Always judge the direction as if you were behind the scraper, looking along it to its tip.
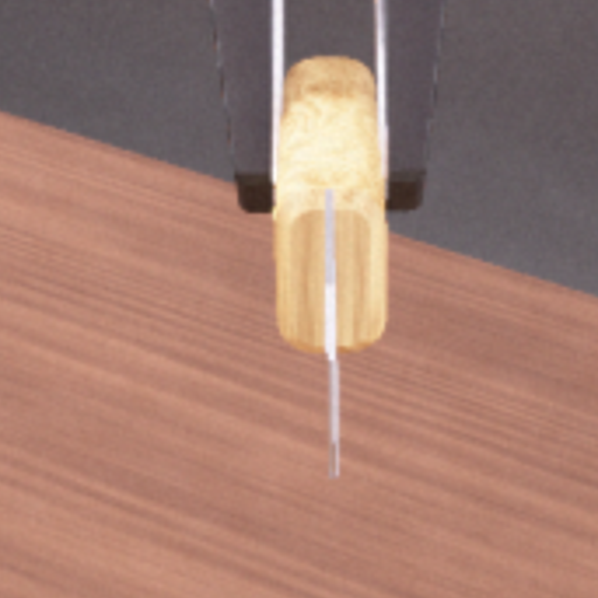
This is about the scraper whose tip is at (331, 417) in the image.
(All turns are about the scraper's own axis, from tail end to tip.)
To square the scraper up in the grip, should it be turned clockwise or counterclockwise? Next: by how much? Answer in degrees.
Counterclockwise, 0.3°
